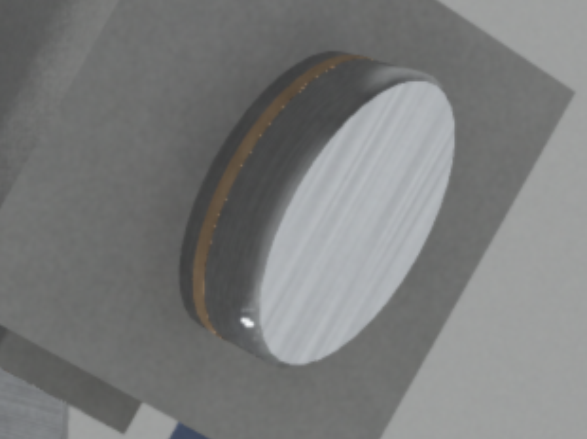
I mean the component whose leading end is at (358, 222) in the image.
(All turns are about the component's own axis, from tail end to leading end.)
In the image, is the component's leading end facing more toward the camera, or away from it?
toward

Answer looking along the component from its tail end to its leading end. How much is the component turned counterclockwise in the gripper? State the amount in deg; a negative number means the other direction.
11

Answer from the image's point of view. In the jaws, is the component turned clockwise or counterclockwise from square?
clockwise
